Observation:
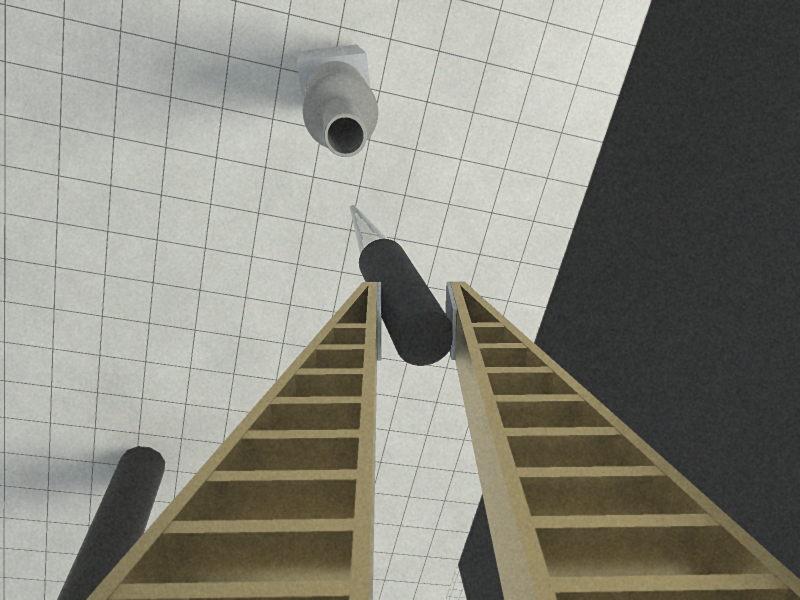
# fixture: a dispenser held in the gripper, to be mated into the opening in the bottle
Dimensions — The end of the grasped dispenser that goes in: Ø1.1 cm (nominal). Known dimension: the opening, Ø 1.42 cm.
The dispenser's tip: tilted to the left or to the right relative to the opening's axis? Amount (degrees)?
6 deg left
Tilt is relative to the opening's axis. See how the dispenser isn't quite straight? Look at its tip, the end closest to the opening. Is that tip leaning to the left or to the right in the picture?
Left
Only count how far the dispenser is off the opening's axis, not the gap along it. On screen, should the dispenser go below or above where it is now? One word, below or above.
above
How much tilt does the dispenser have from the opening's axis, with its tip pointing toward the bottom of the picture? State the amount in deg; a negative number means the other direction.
-1
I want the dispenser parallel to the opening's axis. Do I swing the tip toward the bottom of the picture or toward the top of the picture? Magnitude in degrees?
1 deg down
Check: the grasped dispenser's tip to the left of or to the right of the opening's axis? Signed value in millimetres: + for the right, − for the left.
0.4
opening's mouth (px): (345, 135)
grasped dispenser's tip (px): (353, 208)
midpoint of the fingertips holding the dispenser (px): (413, 305)
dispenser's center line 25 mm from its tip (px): (365, 231)
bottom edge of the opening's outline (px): (346, 153)
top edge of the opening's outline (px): (344, 117)
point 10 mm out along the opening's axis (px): (346, 140)
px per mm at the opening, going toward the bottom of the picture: 2.6
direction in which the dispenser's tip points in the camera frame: [-0.22, -0.41, 0.88]
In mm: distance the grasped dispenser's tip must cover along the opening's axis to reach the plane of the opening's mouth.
Can't tell exactly when looking along the axis: roughly 29 to 56 mm. A side view would help.
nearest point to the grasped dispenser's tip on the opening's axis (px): (350, 158)
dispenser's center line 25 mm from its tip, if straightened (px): (356, 230)
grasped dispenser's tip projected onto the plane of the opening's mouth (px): (347, 178)
